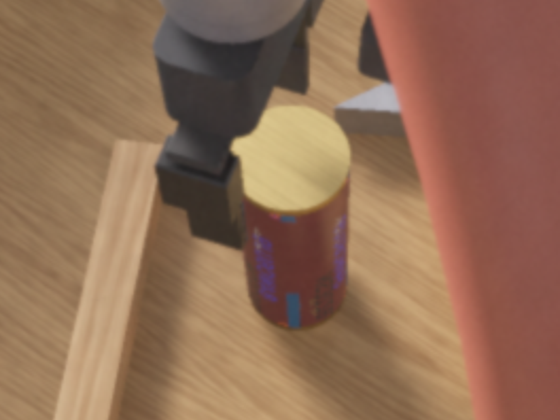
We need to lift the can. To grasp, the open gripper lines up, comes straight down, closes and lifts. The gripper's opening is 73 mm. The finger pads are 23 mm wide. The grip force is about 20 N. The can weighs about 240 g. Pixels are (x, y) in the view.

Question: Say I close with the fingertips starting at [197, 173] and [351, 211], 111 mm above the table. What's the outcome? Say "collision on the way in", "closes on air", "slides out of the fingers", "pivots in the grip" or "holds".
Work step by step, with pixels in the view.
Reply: Way in: clear.
The fingers overlap it by 23 mm from their tips.
Width at the pads: 53 mm
Once gripped, the pads press on it head-on.
Weight: about 240 g
Center of mass: [294, 226], 7 mm horizontally from the middle of where it's gripped
The pads can hold that.
Answer: holds
